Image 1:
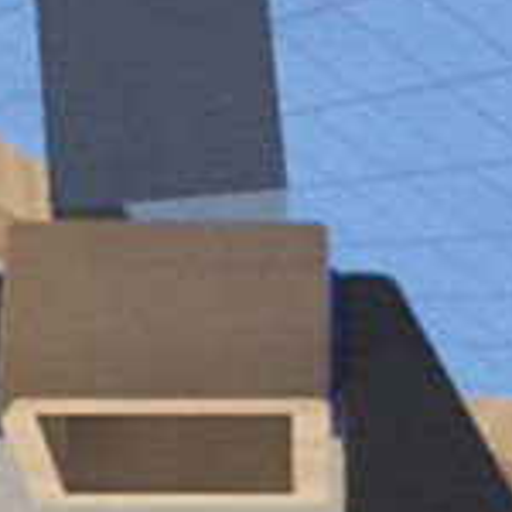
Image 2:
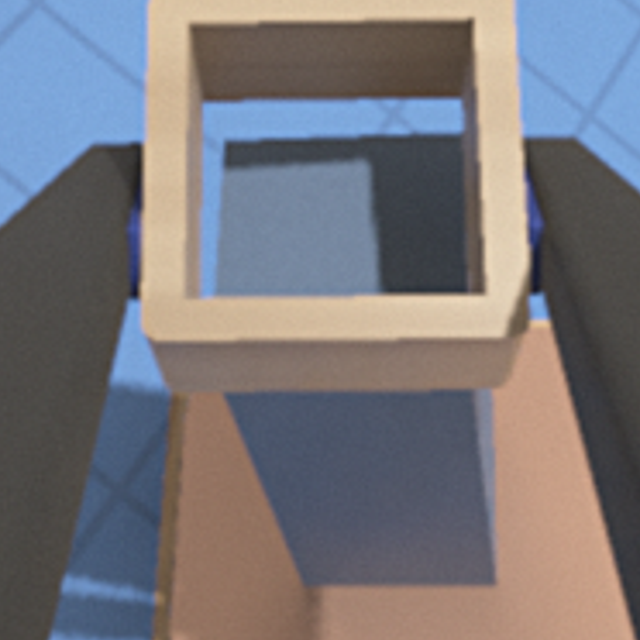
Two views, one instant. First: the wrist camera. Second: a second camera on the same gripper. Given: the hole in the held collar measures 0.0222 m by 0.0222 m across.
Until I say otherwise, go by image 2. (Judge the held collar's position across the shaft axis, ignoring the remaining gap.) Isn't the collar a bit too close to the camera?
Yes
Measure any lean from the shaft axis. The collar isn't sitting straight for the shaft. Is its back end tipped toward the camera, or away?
Toward
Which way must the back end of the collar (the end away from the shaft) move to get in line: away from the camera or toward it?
Away from the camera
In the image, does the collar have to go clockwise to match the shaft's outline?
Yes.
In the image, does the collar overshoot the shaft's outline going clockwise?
No.
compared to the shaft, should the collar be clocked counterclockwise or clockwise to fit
clockwise
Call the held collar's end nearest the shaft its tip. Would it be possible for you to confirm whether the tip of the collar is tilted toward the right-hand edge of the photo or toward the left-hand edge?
It is tilted toward the left-hand edge.
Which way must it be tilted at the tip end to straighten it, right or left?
right
